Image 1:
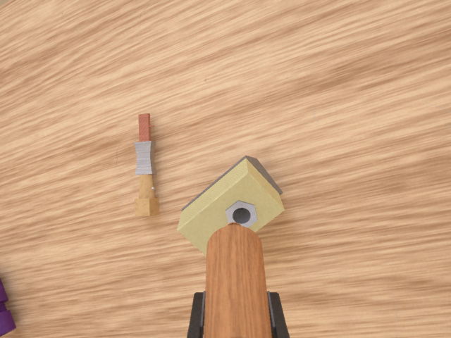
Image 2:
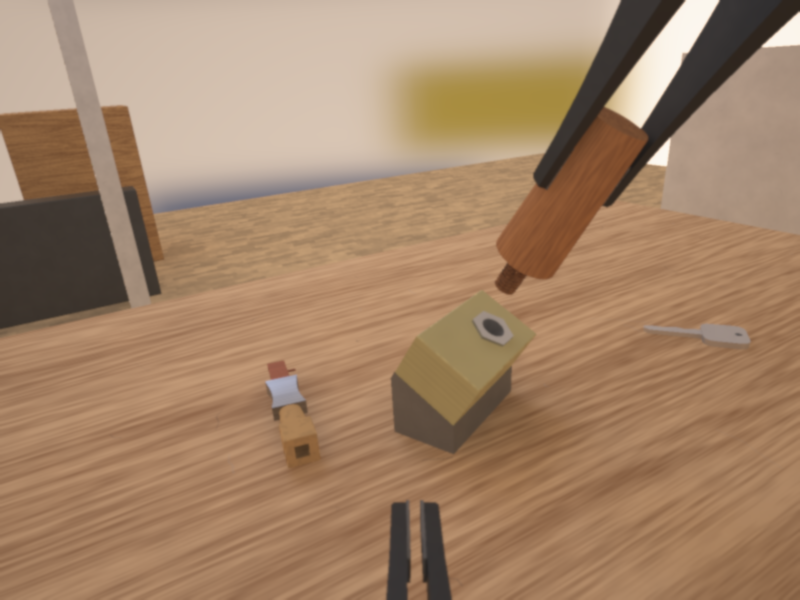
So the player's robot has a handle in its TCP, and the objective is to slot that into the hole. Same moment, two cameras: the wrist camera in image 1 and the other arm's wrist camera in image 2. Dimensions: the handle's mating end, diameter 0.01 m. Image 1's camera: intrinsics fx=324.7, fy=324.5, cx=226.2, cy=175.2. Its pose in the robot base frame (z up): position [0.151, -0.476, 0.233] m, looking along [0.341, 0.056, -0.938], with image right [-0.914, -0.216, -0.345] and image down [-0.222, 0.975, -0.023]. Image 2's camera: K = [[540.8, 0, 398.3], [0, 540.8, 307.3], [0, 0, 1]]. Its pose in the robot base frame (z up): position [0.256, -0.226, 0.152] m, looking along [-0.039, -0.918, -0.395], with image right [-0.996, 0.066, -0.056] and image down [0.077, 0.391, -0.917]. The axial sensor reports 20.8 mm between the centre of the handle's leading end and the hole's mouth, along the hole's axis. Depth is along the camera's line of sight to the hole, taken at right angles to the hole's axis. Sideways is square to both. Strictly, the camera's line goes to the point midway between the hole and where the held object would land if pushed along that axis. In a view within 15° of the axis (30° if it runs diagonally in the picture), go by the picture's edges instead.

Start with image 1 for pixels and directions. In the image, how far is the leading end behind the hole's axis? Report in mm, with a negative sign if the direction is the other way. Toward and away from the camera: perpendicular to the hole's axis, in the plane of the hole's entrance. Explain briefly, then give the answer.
Image 1: leading end at [233, 229], hole at [241, 215]
Image 2: leading end at [504, 287], hole at [493, 327]
Let g be the gap along the axis, d the offset away from image 1's camera, and s the offset to the right in image 1
s ≈ -4.9 mm
In image 1 it looks 7.0 mm out along the axis: 0.5 g + 0.87 d + 0.02 s = 7.0
In image 2 it looks 16.7 mm out along the axis: 0.82 g - 0.41 d + 0.4 s = 16.7
Solving: g = 20.8 mm, d = -3.8 mm
Final answer: -3.8
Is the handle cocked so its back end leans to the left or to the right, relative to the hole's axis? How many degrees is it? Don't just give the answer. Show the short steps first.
Leading end at [233, 229]
50 mm back along its center line: [236, 297]
If it were straight, that would be at [236, 297]
The difference has a component of 0.0 px to the left
At about 2.51 px/mm, that's 0.0 / 2.51 = 0.0 mm
Its back end leans asin(0.0 / 50) = 0° that way
Final answer: 0°
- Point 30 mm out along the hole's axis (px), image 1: [244, 244]
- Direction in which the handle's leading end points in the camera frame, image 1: [0.00, -0.38, 0.92]
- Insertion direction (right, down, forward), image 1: [0.00, -0.38, 0.92]
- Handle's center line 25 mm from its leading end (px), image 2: [535, 242]
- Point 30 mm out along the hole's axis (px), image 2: [527, 279]
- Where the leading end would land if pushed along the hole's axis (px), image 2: [481, 320]
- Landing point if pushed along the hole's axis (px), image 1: [233, 210]
